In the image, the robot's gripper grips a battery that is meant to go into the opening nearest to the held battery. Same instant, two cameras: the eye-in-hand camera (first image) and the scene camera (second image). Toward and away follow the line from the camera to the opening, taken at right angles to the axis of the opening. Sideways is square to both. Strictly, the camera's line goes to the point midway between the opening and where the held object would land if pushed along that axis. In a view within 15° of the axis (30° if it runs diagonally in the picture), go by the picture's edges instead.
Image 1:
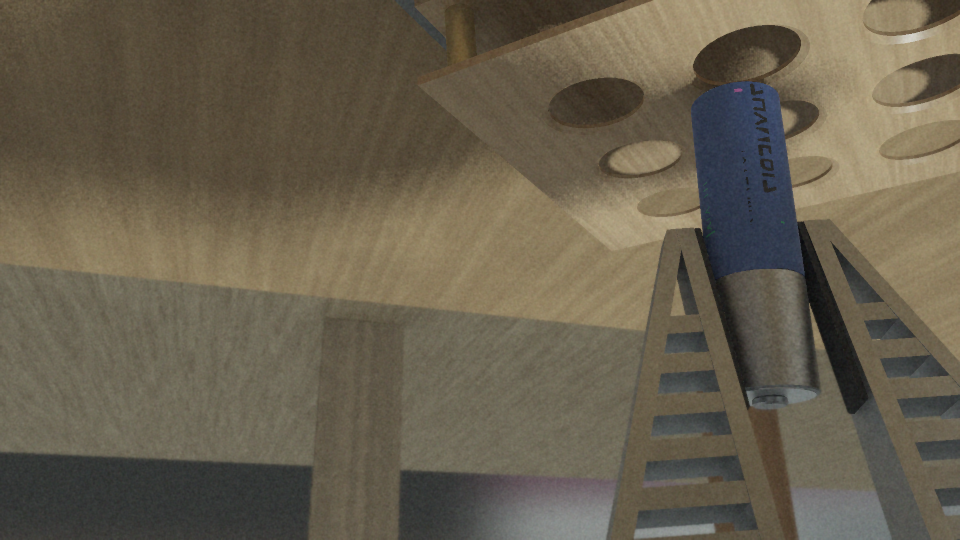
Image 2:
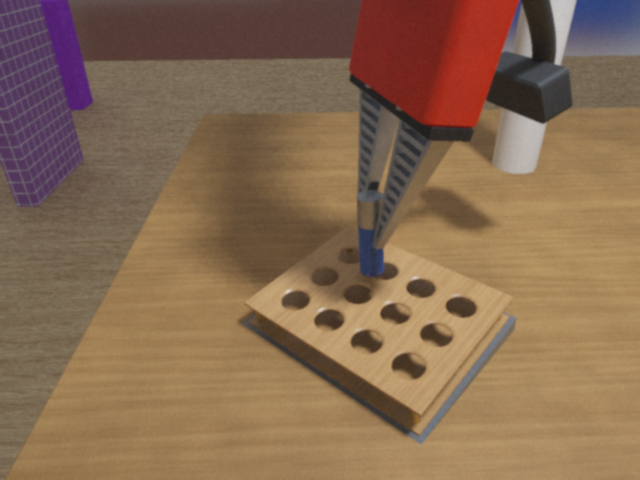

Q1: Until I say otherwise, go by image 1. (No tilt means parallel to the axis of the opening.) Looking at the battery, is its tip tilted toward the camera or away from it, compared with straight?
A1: away
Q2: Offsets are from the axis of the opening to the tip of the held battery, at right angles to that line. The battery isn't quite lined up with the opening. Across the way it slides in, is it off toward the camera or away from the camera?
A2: away
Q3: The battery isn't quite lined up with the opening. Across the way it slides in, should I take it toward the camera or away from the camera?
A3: toward
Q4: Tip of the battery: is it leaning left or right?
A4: Right.
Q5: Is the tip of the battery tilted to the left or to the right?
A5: The tip is tilted to the right.
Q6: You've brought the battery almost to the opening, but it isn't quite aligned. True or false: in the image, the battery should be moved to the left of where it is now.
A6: False
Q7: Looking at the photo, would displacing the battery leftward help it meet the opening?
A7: No
